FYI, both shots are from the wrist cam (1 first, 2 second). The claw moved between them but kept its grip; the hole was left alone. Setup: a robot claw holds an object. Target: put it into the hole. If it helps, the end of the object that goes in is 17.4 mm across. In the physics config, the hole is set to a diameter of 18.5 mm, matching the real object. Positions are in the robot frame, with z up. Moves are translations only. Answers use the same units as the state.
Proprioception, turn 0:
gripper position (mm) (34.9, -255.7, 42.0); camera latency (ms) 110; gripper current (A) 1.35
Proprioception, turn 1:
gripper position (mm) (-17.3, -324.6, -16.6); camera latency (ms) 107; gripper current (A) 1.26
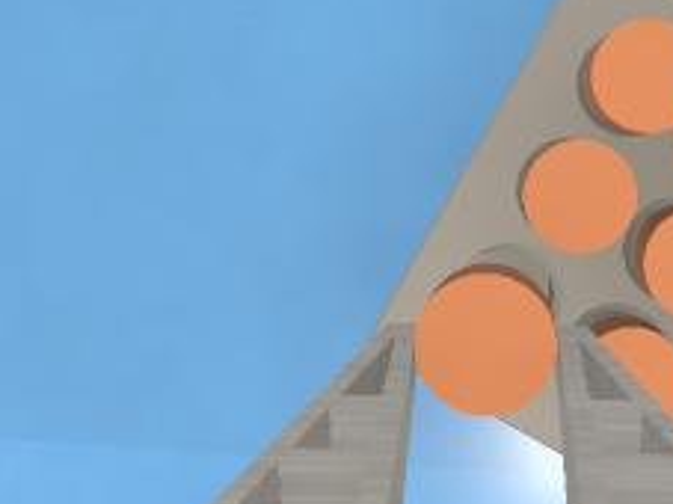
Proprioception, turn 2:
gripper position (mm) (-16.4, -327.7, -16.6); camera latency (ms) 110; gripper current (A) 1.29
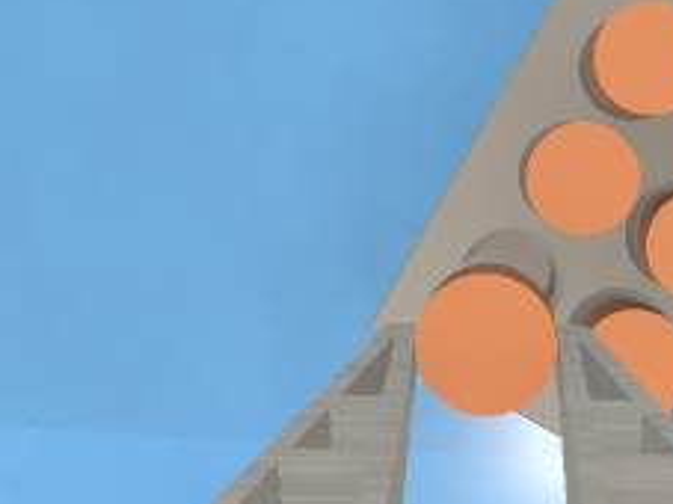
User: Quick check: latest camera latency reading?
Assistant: 110 ms
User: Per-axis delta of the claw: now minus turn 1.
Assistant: (0.9, -3.1, 0.0)
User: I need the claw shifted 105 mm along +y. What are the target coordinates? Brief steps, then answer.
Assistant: Now at (-16.4, -327.7, -16.6)
Move by (0.0, 105.0, 0.0)
x: -16.4 + 0.0 = -16.4
y: -327.7 + 105.0 = -222.7
z: -16.6 + 0.0 = -16.6
Final answer: (-16.4, -222.7, -16.6)
